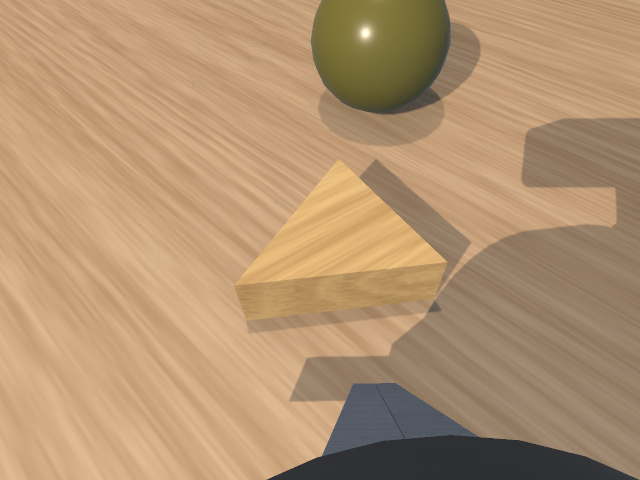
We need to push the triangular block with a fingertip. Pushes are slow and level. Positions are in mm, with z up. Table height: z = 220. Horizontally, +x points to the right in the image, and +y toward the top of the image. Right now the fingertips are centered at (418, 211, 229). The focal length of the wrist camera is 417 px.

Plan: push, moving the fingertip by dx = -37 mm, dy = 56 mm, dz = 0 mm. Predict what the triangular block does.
It slides, and turns clockwise by about 45° (seen from above).

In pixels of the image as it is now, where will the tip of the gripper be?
(246, 237)

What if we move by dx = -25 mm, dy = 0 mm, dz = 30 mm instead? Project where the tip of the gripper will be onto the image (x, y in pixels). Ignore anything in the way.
(252, 368)

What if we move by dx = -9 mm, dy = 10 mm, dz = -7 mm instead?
(334, 384)
